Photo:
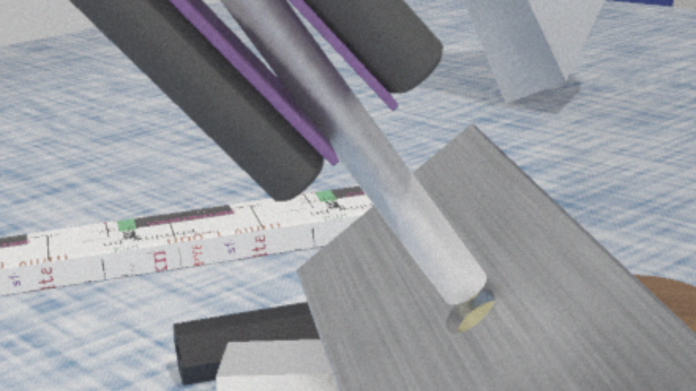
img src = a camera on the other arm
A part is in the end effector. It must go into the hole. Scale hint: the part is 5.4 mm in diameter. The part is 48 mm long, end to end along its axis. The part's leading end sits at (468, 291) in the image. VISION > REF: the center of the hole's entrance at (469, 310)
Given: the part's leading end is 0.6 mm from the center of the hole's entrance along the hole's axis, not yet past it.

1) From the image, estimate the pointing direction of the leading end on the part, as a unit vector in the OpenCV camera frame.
[0.58, 0.73, 0.36]
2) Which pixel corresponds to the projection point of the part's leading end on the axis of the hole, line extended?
(466, 307)
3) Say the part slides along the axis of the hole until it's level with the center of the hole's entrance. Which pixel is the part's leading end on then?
(471, 295)
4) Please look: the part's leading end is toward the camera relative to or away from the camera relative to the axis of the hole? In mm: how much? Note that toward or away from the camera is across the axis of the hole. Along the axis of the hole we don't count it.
3 mm away
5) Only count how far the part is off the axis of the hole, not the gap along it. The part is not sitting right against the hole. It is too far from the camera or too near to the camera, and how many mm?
Too far from the camera, by 3 mm.
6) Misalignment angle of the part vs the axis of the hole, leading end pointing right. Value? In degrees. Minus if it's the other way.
-4
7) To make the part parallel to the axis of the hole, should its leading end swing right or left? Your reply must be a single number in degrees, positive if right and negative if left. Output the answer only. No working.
4
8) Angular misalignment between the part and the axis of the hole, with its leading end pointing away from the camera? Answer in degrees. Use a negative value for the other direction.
0
